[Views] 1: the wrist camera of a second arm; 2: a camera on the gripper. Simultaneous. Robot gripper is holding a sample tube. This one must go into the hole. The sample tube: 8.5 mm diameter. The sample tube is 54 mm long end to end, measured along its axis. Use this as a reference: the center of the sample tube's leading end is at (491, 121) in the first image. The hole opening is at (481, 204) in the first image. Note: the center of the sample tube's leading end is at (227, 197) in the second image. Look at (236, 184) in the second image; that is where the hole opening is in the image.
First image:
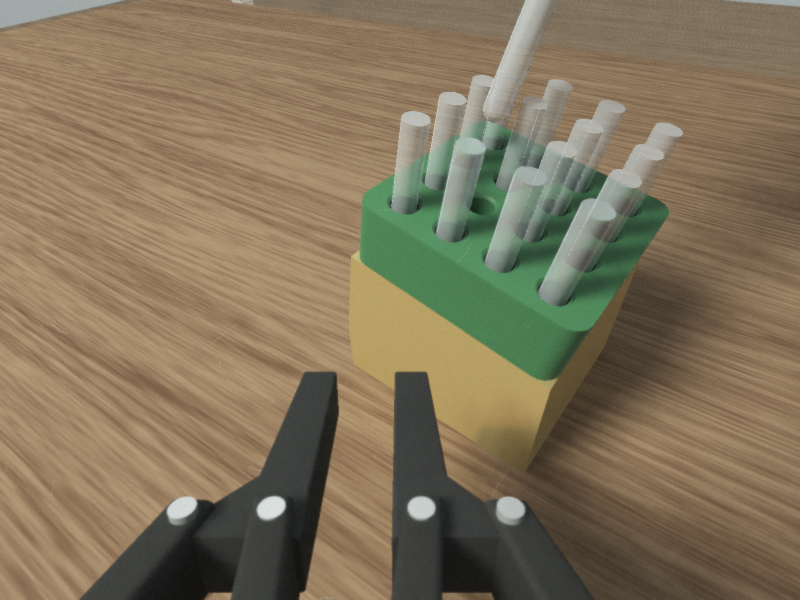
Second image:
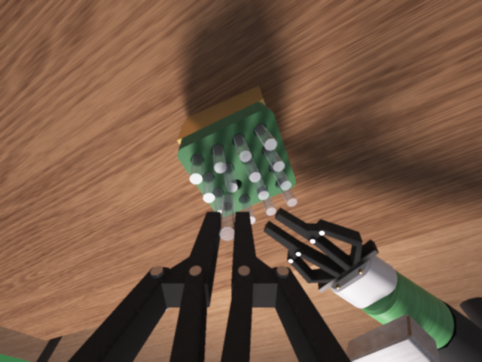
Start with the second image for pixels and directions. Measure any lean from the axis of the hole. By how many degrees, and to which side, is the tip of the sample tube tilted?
3° to the right

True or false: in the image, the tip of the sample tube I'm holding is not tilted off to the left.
True

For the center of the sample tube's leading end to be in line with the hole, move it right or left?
right

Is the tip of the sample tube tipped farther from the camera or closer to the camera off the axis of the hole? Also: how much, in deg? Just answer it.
16° farther

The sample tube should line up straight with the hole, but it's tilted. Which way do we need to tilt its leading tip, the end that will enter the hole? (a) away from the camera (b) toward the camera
b

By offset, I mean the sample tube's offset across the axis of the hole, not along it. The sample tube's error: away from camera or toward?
Toward the camera.

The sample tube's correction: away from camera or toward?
Away from the camera.
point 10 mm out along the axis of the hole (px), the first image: (488, 179)
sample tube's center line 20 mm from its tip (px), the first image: (519, 55)
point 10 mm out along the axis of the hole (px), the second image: (238, 190)
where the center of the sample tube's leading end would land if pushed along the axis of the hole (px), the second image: (225, 181)
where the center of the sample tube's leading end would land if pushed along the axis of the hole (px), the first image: (474, 184)
